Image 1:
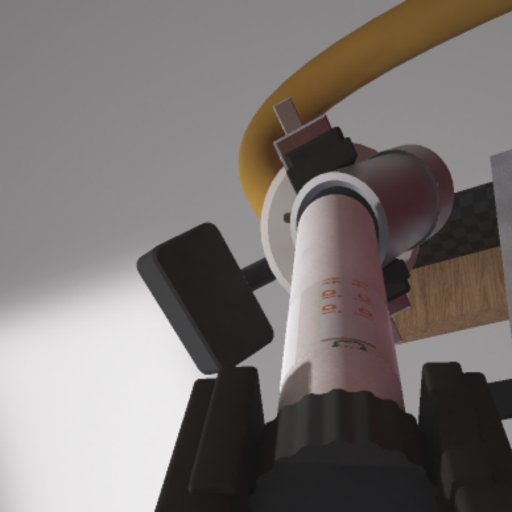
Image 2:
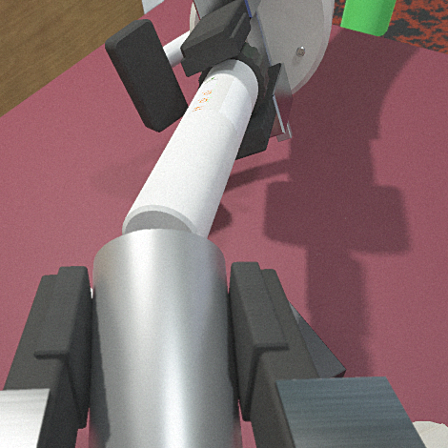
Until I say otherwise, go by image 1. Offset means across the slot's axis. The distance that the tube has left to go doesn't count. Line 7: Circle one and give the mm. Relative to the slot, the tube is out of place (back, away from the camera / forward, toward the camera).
Forward, toward the camera, 4.4 mm
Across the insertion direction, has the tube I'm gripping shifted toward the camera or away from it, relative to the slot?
It has shifted toward the camera.
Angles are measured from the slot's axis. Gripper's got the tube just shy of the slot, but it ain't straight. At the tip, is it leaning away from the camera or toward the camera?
Away
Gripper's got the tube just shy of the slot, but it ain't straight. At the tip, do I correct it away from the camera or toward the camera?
Toward
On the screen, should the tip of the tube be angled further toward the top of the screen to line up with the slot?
No
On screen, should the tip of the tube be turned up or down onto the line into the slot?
down
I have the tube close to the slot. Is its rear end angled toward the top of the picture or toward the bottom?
Bottom
